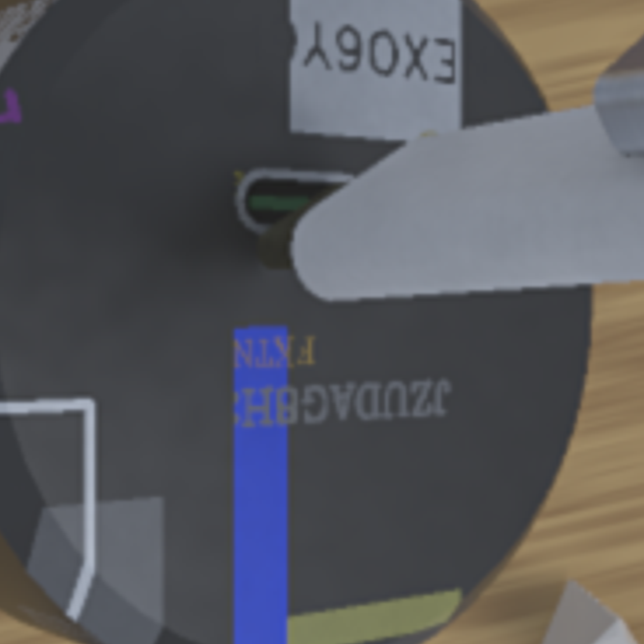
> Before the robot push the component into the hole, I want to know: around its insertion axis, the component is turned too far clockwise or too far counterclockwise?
Too far counterclockwise
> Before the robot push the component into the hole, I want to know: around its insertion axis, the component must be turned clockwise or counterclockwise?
Clockwise
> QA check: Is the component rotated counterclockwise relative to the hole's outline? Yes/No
Yes
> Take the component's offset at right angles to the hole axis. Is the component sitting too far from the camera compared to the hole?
No
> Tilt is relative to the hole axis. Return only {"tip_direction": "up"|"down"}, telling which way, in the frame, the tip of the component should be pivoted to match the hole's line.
{"tip_direction": "up"}
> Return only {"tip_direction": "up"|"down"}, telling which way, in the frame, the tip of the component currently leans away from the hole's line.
{"tip_direction": "down"}
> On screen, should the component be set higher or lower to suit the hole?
higher
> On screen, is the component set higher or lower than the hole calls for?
lower
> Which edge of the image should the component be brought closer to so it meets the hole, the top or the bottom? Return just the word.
top
